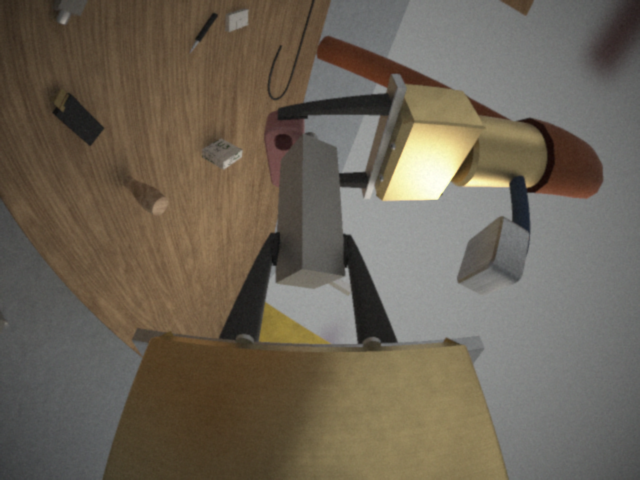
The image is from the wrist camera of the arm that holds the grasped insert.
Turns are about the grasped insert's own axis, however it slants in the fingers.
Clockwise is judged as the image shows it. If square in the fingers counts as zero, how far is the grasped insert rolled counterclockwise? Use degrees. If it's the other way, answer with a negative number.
-31
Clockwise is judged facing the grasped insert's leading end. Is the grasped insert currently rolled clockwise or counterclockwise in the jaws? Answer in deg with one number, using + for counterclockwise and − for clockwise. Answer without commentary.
31
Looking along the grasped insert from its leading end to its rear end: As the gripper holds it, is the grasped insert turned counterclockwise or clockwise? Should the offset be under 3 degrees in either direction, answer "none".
Counterclockwise
